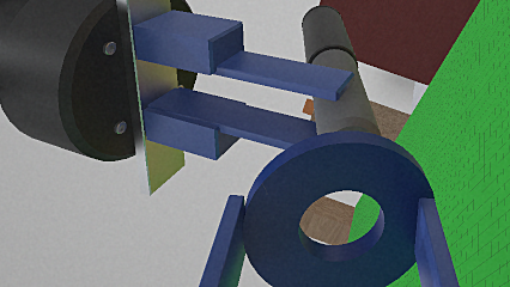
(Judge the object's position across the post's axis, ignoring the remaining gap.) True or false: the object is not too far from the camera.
True

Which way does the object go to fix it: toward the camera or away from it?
Away from the camera, 3.0 mm.

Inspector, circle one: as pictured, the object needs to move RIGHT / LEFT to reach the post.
Right
